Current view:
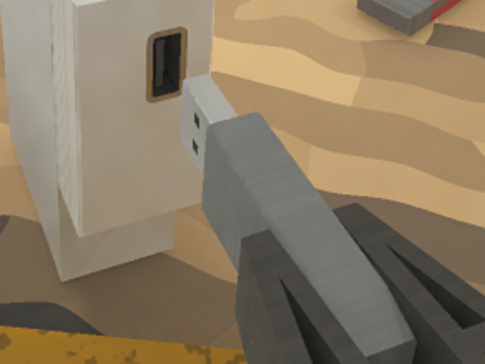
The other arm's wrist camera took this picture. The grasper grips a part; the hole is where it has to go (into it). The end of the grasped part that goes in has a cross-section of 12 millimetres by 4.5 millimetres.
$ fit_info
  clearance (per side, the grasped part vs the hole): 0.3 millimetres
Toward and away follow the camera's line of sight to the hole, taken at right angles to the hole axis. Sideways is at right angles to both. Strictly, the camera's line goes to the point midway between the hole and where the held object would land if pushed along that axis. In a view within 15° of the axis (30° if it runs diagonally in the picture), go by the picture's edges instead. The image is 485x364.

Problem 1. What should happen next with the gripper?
It's lined up and straight, so push it straight in.
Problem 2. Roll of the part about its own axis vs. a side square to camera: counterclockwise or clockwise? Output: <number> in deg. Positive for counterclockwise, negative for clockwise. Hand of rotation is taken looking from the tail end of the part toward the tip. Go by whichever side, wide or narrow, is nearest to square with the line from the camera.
-27
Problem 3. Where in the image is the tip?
(193, 105)
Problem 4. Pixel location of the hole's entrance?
(166, 65)
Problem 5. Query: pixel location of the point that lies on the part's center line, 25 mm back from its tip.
(273, 229)
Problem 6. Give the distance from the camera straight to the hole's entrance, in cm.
14.8 cm
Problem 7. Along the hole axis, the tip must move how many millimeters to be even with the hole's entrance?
10 mm
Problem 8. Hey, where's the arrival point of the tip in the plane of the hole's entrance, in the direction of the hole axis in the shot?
(167, 65)
